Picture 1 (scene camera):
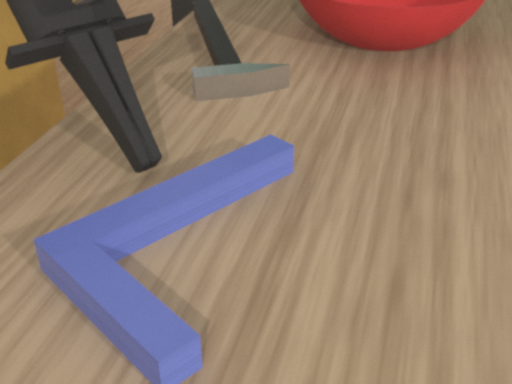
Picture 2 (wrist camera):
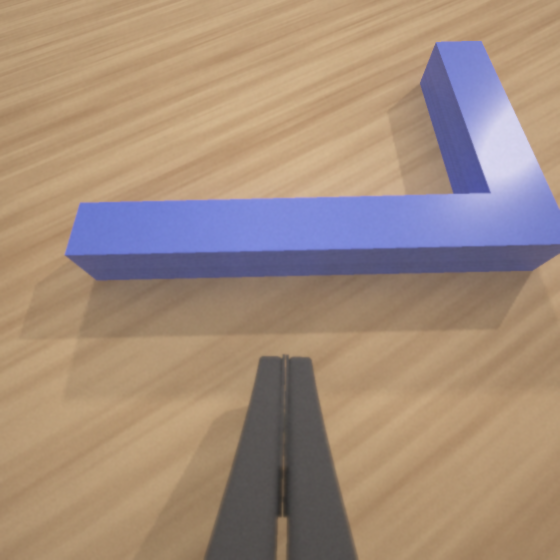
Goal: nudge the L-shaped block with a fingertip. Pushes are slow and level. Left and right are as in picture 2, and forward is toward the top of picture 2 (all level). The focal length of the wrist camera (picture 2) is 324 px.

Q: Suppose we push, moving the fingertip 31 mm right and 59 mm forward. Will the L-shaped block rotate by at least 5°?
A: No

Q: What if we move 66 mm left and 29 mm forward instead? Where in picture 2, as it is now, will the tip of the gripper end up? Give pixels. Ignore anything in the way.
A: (97, 291)

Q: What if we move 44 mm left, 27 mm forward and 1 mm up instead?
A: (159, 293)

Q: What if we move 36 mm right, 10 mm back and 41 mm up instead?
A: (480, 398)
